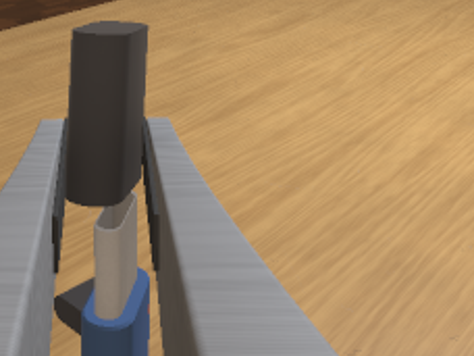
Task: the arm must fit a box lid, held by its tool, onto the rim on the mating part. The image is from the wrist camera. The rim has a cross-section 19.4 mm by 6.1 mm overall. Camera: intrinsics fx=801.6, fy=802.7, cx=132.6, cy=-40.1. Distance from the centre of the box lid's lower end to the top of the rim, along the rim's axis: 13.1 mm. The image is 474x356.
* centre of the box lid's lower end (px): (104,187)
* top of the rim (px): (116,209)
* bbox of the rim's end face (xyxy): [94, 189, 136, 231]
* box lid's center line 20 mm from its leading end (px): (108,88)
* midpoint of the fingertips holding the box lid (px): (105,139)
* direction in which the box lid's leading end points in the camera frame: [-0.05, 1.00, 0.03]
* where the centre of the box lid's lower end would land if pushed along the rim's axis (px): (104,246)
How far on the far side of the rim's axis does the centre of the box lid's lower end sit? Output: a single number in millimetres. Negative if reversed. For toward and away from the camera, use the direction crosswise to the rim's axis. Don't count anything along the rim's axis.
-15.4
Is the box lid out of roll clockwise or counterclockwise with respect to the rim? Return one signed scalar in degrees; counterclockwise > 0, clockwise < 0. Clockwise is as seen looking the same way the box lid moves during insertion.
0
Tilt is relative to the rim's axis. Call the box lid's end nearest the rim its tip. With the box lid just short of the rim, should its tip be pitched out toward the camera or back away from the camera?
Back away from the camera
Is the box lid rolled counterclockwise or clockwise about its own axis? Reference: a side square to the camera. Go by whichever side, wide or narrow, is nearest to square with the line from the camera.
clockwise
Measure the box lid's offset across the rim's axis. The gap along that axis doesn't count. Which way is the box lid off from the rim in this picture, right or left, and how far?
Left, 2.5 mm
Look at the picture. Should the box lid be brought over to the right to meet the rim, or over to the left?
right
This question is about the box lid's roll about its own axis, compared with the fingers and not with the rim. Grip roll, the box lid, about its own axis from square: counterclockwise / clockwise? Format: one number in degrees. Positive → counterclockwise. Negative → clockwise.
-16
